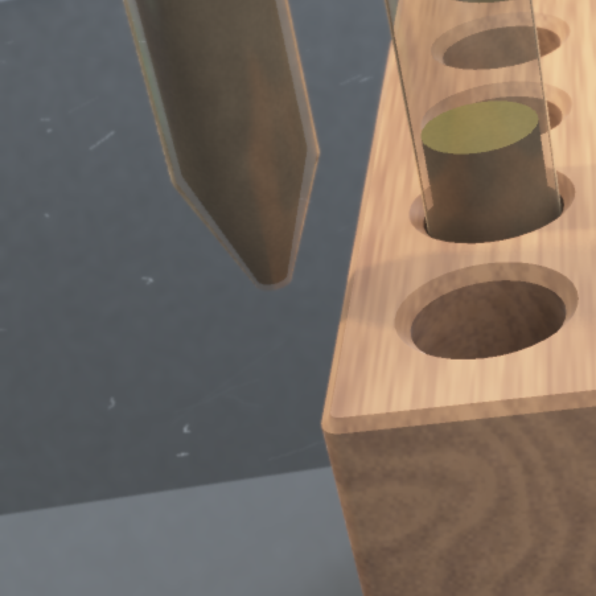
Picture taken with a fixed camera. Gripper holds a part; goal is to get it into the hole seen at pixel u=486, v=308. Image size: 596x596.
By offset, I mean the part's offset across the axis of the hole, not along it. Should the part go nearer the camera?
Yes

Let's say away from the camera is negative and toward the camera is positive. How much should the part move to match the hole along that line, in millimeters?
+16.9 mm

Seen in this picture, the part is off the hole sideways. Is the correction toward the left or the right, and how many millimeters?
Toward the right, 29.8 mm

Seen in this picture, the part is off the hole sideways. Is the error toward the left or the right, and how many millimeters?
Toward the left, 29.8 mm
